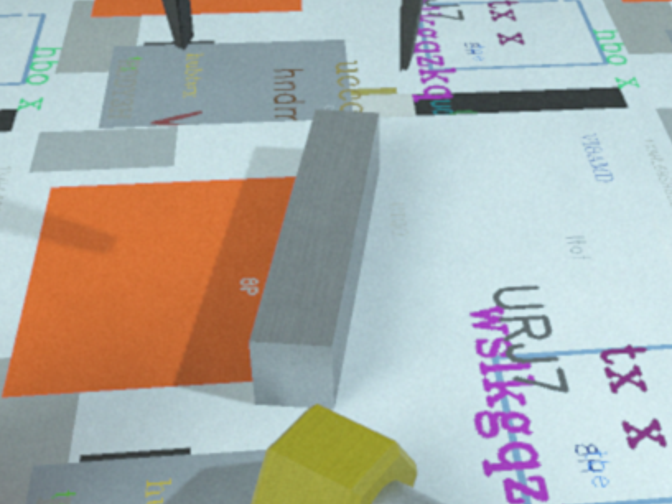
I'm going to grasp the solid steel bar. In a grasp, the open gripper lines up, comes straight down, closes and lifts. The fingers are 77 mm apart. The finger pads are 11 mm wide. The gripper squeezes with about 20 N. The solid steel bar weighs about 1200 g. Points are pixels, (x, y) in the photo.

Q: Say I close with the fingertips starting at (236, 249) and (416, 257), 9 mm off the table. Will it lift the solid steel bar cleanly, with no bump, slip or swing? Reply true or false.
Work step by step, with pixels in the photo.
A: Way in: clear.
The fingers overlap it by 23 mm from their tips.
Width at the pads: 29 mm
Once gripped, the pads press on it head-on.
Weight: about 1200 g
Center of mass: (323, 243), 2 mm horizontally from the middle of where it's gripped
The pads can hold that.
Answer: true
